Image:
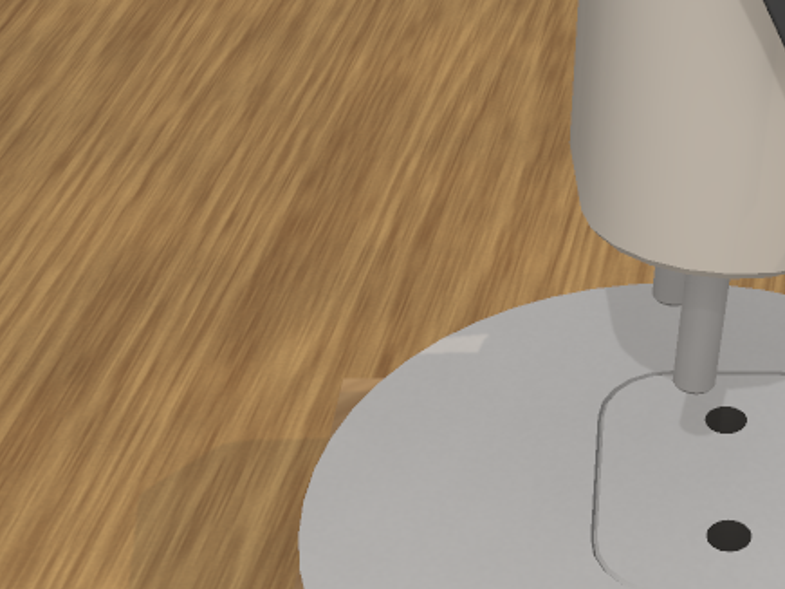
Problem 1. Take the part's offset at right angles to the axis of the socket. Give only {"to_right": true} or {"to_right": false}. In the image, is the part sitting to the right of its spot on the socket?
{"to_right": false}
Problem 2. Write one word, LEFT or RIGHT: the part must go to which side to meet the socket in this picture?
RIGHT
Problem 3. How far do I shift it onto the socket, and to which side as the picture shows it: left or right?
5 mm to the right
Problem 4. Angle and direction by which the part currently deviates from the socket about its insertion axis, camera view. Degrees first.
7° counterclockwise
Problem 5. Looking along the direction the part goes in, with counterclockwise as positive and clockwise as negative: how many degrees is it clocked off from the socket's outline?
7°
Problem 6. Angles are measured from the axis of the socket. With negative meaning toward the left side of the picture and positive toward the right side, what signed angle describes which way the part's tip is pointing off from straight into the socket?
-5°
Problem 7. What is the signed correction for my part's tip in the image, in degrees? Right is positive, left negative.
5°
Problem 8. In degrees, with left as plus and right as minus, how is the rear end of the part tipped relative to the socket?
-5°
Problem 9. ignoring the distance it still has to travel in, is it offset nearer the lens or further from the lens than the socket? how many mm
further from the lens, 5 mm
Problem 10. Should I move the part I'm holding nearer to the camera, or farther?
I should move it nearer.
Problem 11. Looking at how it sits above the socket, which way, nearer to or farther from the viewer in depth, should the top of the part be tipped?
Toward the viewer
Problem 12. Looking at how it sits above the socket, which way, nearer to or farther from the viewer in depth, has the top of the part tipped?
Away from the viewer
